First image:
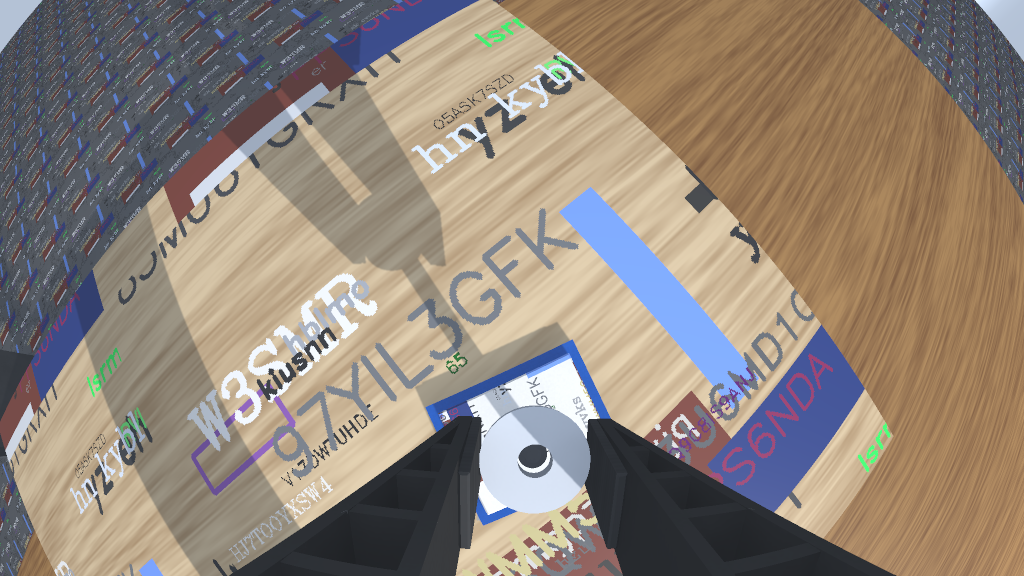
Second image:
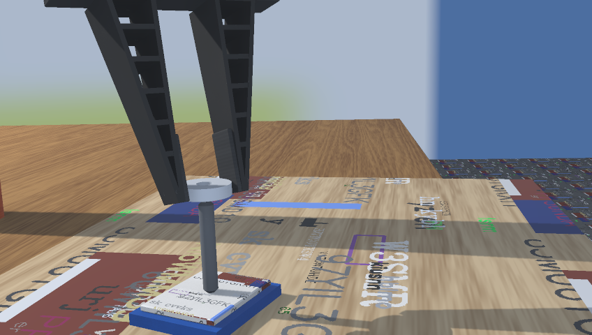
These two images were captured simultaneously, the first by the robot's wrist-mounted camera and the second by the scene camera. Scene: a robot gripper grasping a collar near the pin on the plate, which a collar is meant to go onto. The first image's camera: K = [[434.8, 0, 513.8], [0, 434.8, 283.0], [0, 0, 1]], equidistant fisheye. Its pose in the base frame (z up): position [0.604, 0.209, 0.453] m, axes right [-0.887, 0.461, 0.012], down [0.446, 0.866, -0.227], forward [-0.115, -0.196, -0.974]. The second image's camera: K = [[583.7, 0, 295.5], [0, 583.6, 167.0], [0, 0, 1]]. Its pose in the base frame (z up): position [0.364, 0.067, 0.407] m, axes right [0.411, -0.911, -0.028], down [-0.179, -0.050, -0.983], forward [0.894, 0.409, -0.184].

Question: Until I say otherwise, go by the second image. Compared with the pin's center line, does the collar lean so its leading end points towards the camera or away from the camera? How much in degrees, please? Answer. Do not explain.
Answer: 0°
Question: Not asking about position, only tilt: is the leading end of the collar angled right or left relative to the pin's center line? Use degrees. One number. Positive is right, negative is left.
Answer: 0
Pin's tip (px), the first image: x=532, y=455
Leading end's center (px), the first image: x=533, y=456
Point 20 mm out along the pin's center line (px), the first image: x=537, y=470
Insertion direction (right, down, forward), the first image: [-0.01, 0.23, 0.97]
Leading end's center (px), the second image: x=205, y=195
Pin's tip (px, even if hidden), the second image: x=205, y=201
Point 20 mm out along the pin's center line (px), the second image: x=203, y=162
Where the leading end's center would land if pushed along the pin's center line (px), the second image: x=205, y=201
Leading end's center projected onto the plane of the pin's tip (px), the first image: x=533, y=455
